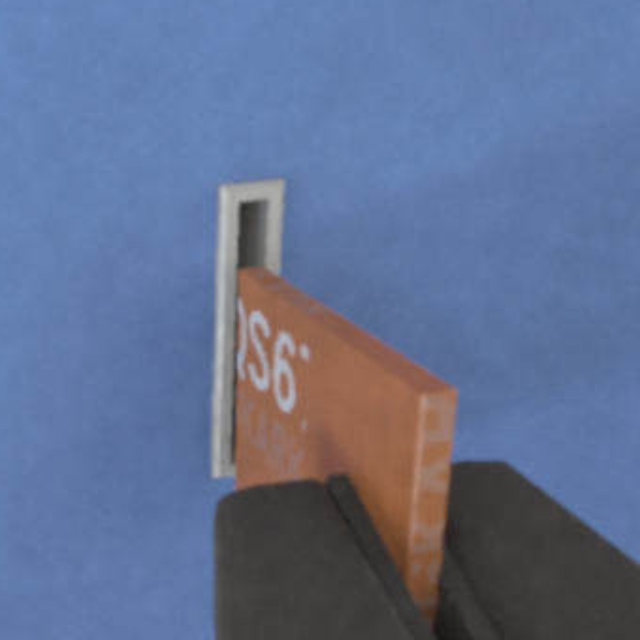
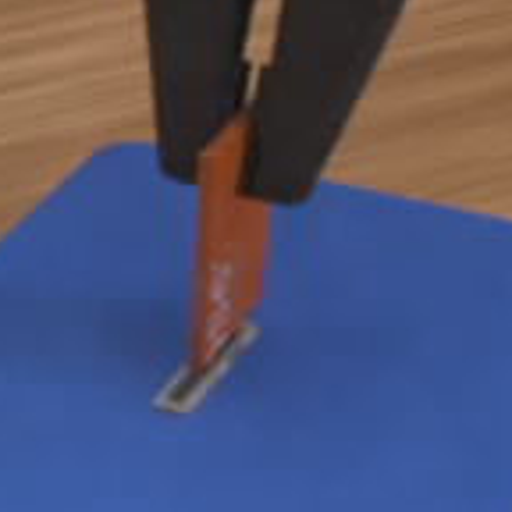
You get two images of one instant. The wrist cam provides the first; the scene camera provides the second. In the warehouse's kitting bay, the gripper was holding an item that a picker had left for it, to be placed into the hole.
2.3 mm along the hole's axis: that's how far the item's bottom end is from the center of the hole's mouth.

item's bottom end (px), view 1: [247, 400]
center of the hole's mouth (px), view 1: [248, 338]
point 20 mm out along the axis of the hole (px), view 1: [347, 422]
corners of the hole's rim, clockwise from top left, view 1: [238, 201], [269, 198], [257, 461], [230, 464]
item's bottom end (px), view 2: [225, 332]
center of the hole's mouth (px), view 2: [206, 361]
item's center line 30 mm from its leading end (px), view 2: [238, 134]
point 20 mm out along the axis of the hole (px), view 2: [213, 229]
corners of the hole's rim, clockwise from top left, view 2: [229, 321], [246, 325], [181, 403], [163, 399]
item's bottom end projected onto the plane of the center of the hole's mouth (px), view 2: [224, 346]
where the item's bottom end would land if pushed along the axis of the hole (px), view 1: [238, 391]

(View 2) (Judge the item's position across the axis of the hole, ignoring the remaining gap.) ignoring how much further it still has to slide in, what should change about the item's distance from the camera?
make it closer

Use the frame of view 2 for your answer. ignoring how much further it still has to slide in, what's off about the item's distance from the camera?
it's too far

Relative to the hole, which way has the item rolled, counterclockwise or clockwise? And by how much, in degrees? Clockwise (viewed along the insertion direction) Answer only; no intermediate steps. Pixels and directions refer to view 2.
counterclockwise, 1°

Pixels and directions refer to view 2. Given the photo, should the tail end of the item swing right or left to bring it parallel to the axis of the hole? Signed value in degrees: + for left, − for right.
0

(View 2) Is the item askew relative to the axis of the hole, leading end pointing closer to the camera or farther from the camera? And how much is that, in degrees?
farther, 1°

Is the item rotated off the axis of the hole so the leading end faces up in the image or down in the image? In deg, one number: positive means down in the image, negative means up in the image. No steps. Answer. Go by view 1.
1
